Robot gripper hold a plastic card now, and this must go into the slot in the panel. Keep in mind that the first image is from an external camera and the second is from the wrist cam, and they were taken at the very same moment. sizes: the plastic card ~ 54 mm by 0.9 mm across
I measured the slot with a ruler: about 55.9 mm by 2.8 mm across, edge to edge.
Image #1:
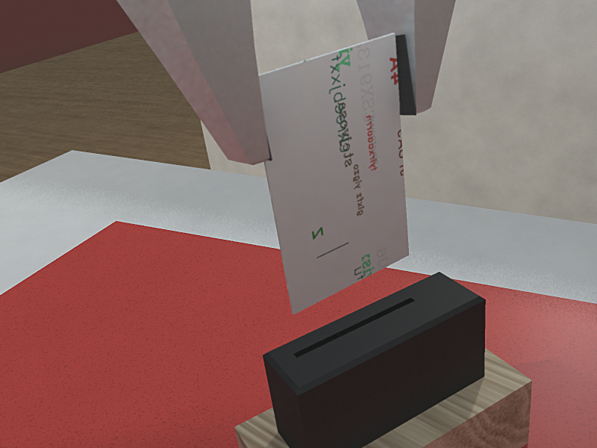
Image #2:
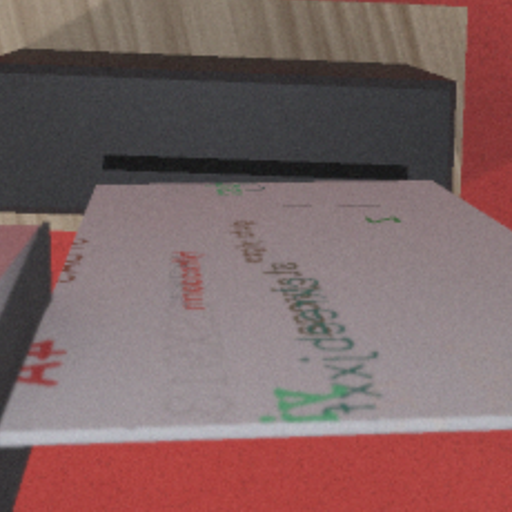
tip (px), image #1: (353, 283)
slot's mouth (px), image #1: (356, 326)
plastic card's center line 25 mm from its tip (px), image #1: (346, 225)
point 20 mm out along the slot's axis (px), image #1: (352, 283)
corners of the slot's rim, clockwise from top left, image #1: (293, 353), (410, 297), (415, 300), (296, 357)
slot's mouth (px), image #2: (256, 167)
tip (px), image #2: (266, 185)
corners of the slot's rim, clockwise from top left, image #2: (103, 154), (408, 165), (407, 180), (102, 170)
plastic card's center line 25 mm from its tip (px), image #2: (286, 220)
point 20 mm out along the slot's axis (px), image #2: (264, 191)
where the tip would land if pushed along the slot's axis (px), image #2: (257, 161)
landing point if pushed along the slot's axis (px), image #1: (358, 327)

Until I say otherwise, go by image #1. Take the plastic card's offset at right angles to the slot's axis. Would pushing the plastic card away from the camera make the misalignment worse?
No

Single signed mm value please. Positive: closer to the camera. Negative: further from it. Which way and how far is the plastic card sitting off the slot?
1

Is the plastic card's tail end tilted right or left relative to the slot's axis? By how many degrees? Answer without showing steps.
1 deg left

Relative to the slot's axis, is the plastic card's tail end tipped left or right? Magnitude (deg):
1 deg left

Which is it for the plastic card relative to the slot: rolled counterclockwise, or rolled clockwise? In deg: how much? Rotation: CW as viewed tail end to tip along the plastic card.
2 deg counterclockwise

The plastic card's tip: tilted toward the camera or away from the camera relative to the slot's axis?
away

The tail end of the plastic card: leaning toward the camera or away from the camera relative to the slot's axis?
toward

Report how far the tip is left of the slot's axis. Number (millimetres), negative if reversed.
-1

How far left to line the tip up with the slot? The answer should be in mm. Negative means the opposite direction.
1
